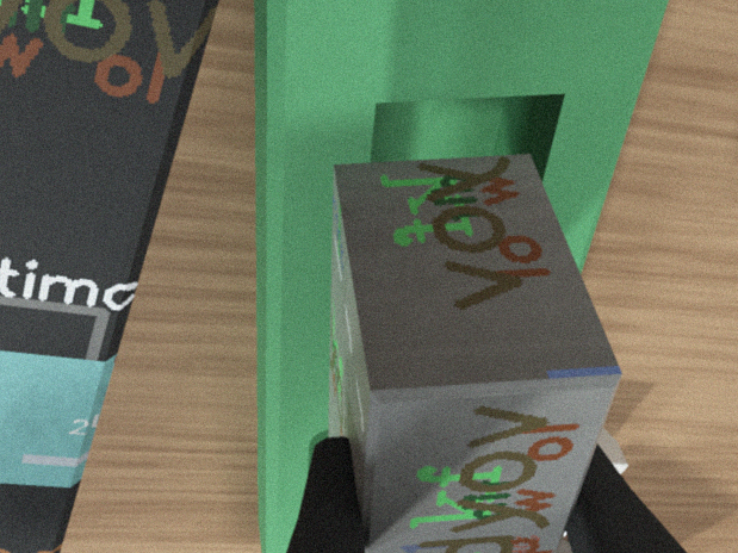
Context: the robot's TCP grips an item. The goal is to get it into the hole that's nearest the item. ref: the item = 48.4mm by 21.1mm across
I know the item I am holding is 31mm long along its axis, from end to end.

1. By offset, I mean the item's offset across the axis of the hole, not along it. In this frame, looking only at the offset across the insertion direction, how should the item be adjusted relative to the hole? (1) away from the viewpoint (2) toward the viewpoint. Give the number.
1
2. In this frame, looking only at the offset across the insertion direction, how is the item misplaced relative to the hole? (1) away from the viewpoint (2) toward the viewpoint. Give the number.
2
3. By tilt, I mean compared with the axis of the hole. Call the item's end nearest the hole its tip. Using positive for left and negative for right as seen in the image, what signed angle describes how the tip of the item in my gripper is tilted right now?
-3°
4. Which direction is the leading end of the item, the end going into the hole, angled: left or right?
right
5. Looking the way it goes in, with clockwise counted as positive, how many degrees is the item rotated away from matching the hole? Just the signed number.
-2
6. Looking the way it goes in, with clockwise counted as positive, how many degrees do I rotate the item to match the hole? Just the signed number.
+2
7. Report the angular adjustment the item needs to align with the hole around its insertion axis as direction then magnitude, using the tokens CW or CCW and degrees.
CW 2
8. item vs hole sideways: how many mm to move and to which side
5.9 mm, right
